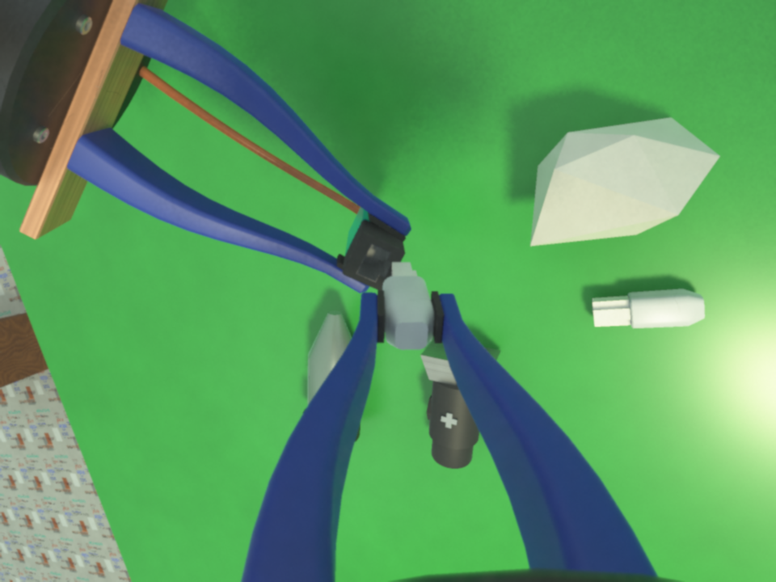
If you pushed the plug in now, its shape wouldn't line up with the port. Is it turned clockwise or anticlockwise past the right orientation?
It's turned anticlockwise past it.
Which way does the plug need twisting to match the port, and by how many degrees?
Clockwise, 26°
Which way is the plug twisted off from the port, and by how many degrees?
Counterclockwise, 26°
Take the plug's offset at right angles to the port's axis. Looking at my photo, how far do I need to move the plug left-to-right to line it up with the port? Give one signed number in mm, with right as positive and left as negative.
-9.5 mm
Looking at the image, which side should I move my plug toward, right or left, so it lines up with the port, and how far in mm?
Left, 9.5 mm
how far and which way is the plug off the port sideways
9.5 mm right
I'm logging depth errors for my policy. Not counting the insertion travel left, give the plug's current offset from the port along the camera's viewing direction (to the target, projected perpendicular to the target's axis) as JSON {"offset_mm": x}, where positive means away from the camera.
{"offset_mm": 6.0}
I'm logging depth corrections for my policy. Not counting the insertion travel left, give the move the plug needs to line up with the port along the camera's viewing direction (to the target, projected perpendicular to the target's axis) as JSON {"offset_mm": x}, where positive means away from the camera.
{"offset_mm": -6.0}
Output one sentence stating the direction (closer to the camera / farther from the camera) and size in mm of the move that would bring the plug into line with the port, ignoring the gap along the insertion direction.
Move it 6.0 mm closer to the camera.
